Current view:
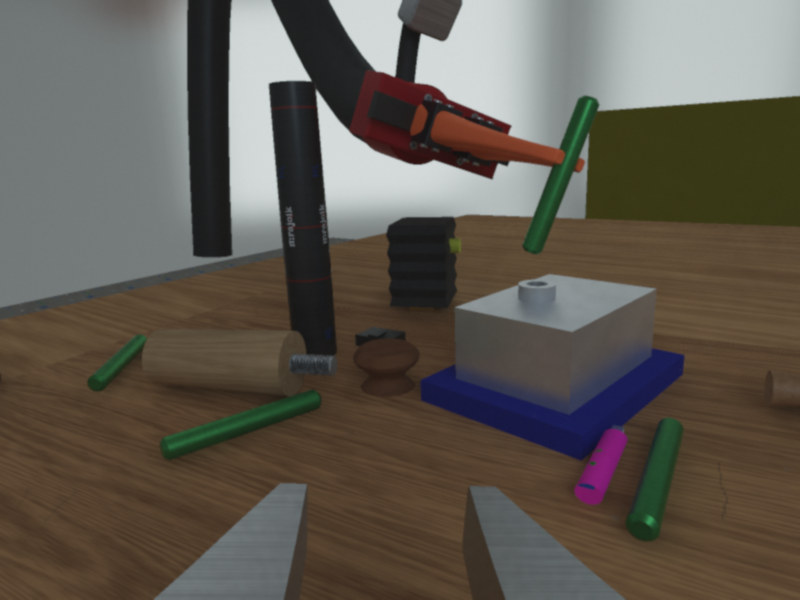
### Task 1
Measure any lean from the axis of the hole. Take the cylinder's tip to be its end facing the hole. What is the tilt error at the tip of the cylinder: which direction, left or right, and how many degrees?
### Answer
Left, 19.7°

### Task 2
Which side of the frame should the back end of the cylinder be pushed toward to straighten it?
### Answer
Left

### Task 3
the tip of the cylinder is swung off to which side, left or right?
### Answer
left

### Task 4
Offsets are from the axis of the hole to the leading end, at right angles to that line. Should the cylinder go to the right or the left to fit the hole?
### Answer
It should go to the right.
